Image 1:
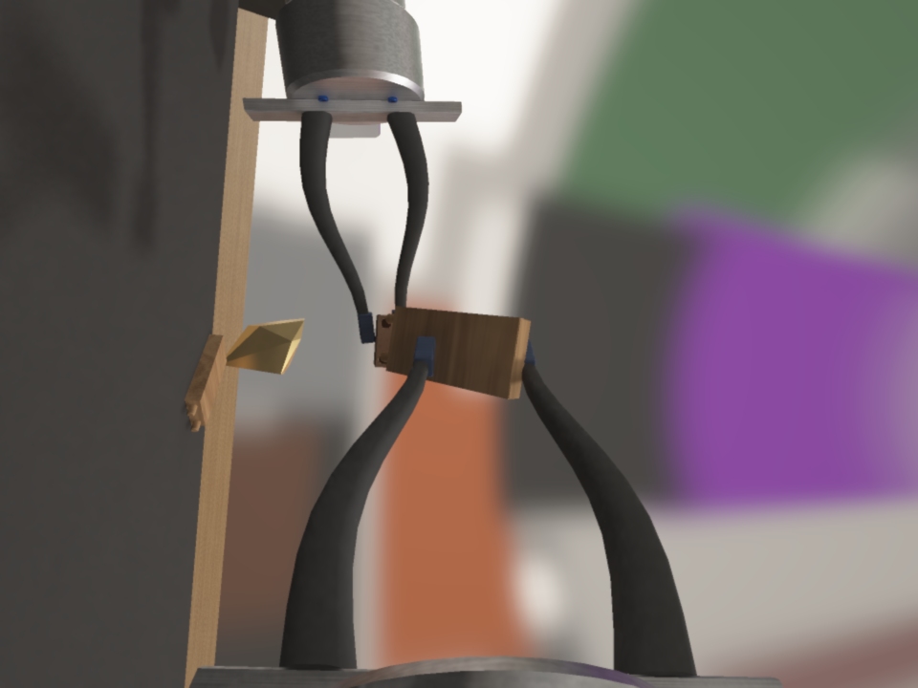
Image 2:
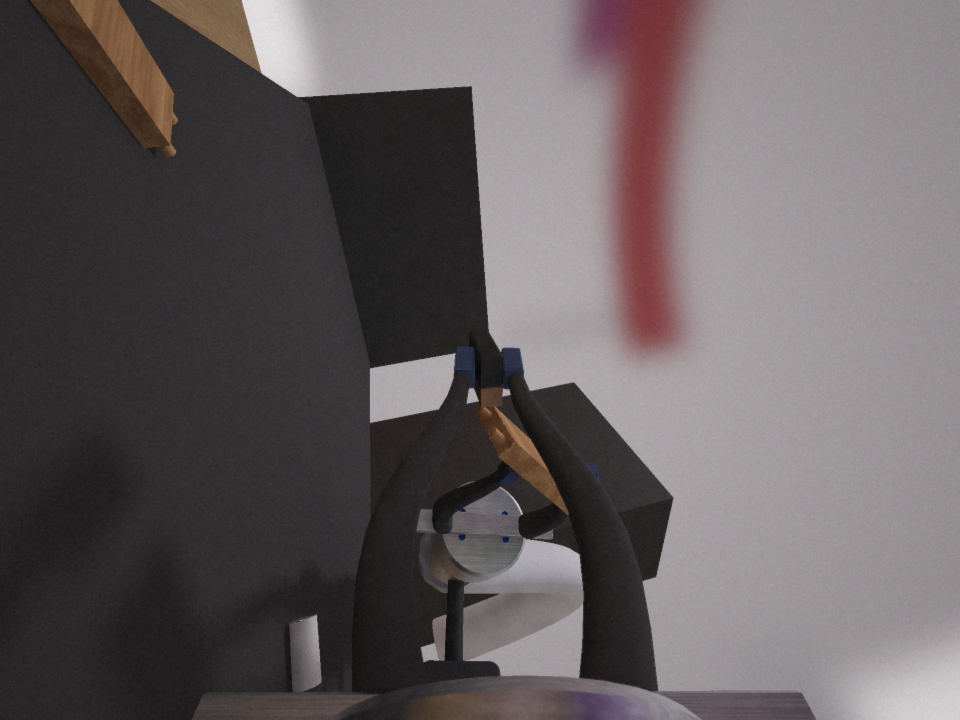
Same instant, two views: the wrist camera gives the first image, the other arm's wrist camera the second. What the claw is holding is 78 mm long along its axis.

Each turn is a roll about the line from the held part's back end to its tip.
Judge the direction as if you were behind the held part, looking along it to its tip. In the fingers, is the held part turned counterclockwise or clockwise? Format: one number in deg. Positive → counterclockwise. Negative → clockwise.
-12
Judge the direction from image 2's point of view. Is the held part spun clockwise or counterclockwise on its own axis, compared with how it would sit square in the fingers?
counterclockwise
